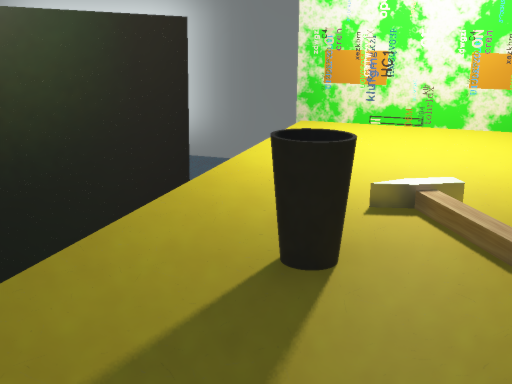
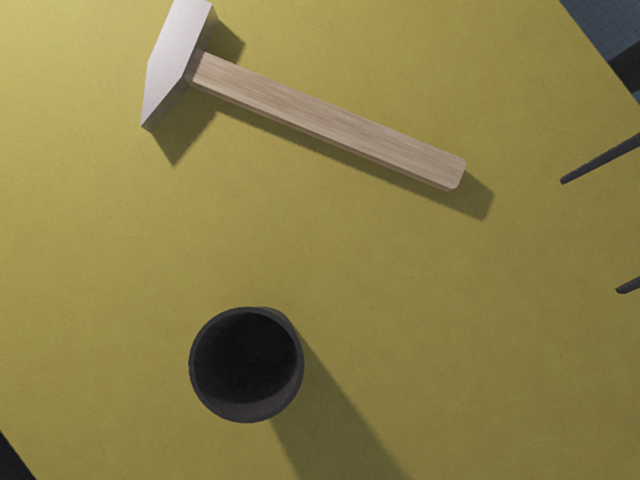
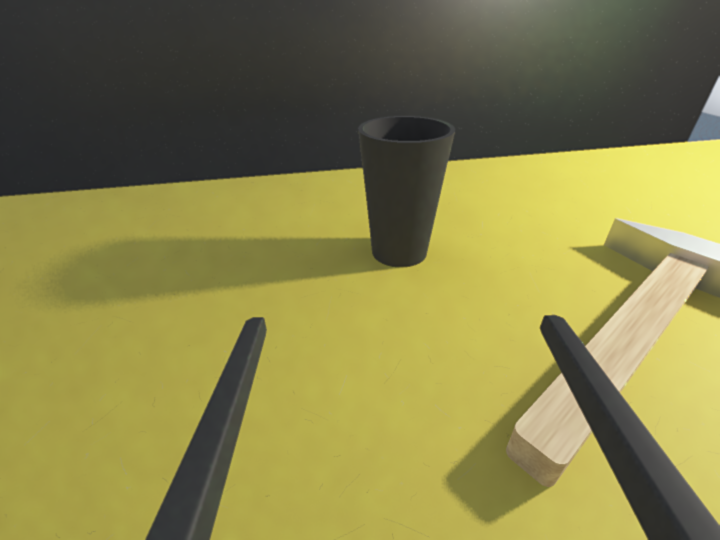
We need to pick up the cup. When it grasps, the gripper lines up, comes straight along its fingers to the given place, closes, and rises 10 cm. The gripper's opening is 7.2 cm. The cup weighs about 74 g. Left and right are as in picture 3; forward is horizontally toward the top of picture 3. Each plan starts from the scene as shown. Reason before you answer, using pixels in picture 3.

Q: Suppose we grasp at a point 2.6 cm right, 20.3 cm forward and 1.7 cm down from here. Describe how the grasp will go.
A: Open fingertips: (362, 145) and (461, 144)
Their height above the table: 10.8 cm
Way in: clear.
The fingers overlap it by 1.3 cm from their tips.
They meet a corner or a slope.
That's too steep for friction to hold.
Answer: It slips out as the fingers close.

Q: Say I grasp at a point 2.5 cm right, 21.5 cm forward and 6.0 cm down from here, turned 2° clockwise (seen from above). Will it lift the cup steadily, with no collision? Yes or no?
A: Open fingertips: (361, 193) and (449, 193)
Their height above the table: 6.5 cm
Way in: clear.
The fingers overlap it by 2.1 cm from their tips.
Width at the pads: 5.8 cm
Once gripped, the pads press on it about 20° from head-on.
Weight: about 74 g
Center of mass: (402, 197)
The pads can hold that.
Answer: Yes

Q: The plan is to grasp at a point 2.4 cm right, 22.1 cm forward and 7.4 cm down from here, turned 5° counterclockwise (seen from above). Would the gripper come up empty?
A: Open fingertips: (360, 207) and (444, 203)
Their height above the table: 5.1 cm
Way in: clear.
The fingers overlap it by 2.5 cm from their tips.
Width at the pads: 5.9 cm
Once gripped, the pads press on it about 10° from head-on.
Weight: about 74 g
Center of mass: (402, 197)
The pads can hold that.
Answer: No

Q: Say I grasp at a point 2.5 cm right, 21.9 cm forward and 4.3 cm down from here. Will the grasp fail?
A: Open fingertips: (361, 171) and (451, 170)
Their height above the table: 8.2 cm
Way in: clear.
The fingers overlap it by 2.6 cm from their tips.
Width at the pads: 6.5 cm
Once gripped, the pads press on it about 20° from head-on.
Weight: about 74 g
Center of mass: (402, 197)
The pads can hold that.
Answer: No.
